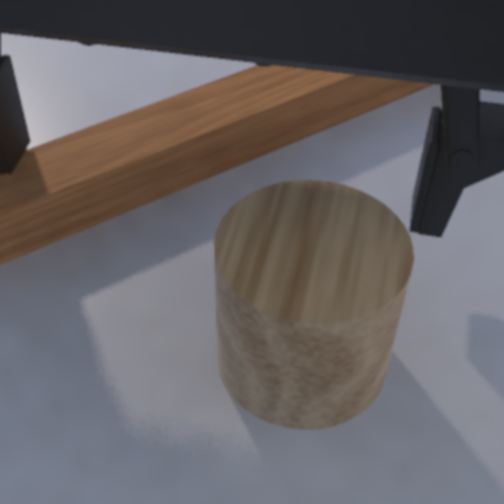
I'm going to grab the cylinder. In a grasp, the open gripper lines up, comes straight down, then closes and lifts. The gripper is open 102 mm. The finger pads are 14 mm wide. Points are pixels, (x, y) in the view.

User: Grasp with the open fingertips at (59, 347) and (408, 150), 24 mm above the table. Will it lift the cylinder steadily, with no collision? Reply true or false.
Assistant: false
